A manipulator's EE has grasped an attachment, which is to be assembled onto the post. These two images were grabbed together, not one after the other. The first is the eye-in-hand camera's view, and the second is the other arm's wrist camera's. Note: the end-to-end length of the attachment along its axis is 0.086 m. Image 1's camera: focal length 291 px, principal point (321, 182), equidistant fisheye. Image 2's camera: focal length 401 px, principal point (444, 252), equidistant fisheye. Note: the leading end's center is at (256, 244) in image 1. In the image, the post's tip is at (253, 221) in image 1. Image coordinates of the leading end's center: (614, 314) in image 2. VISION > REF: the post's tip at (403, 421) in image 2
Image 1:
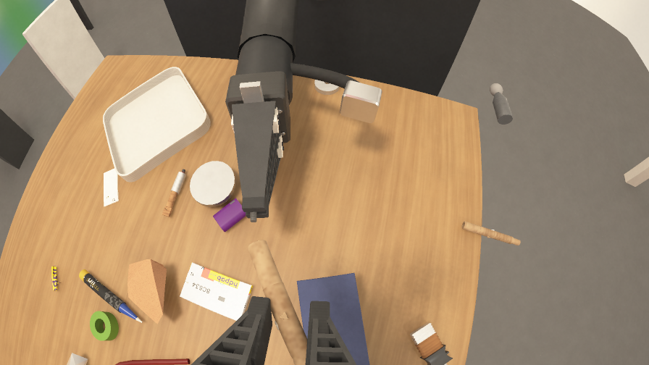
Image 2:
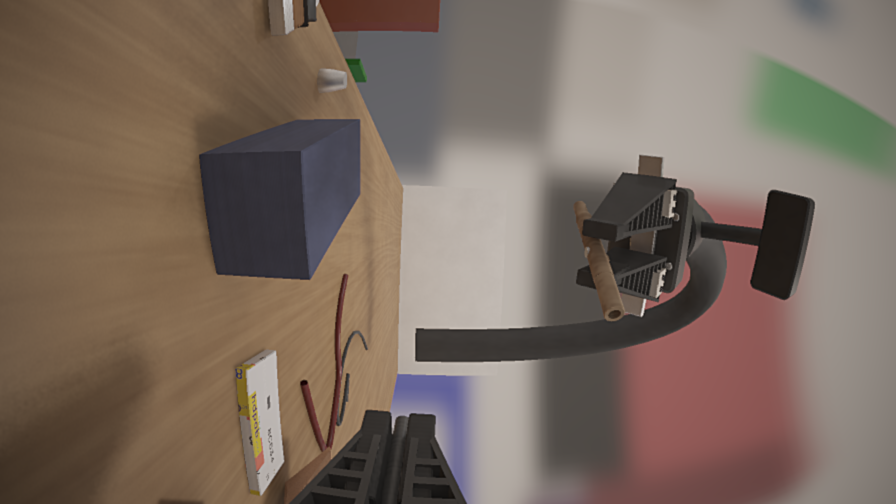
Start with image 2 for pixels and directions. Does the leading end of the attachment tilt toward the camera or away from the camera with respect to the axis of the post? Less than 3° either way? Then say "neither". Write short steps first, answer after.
Leading end at (614, 314)
50 mm back along its center line: (592, 243)
If it were straight, that would be at (582, 271)
The difference has a component of 26.7 px toward the camera
At about 1.71 px/mm, that's 26.7 / 1.71 = 15.6 mm
Its tail end leans asin(15.6 / 50) = 18° that way, so its leading end points away from the camera
=> Away
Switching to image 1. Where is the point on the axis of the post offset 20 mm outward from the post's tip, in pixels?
(252, 244)
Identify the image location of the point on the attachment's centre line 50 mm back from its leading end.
(297, 343)
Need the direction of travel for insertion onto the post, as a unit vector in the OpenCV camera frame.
[-0.07, -0.88, 0.47]
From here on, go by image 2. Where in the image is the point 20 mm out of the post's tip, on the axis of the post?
(408, 385)
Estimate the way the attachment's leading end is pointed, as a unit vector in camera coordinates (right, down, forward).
[-0.07, 0.64, -0.77]
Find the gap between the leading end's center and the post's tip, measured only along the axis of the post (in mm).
45.3 mm
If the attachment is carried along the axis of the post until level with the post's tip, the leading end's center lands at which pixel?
(657, 375)
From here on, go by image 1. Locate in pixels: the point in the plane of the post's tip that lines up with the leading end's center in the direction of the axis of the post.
(259, 163)
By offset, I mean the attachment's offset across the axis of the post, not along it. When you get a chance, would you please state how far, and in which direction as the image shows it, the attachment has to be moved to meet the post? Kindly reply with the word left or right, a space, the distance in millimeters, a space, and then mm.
left 2.4 mm
